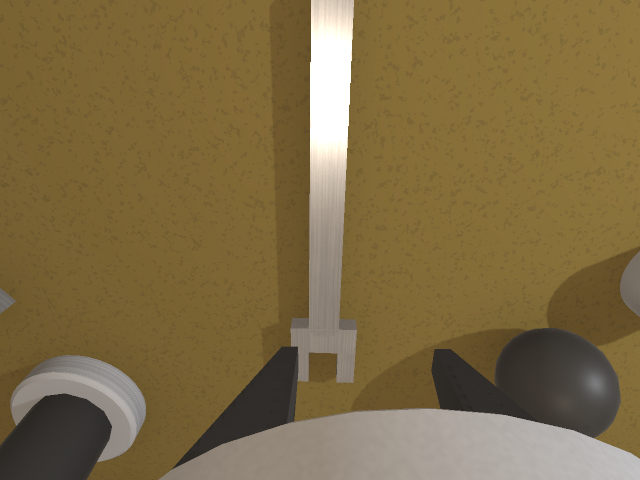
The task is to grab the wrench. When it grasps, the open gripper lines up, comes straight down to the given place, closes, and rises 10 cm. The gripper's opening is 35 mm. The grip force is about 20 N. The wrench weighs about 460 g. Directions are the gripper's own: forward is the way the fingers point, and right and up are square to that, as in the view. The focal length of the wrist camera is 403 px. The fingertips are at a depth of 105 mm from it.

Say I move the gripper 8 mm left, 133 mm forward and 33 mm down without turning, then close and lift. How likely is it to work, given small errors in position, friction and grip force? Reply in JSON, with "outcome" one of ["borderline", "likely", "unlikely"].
{"outcome": "likely"}

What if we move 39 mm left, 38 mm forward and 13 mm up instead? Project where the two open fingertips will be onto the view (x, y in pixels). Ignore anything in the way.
(189, 245) and (293, 247)

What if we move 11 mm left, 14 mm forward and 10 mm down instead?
(267, 352) and (383, 354)

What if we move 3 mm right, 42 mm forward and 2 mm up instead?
(316, 271) and (416, 272)

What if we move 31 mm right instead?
(417, 359) and (553, 361)
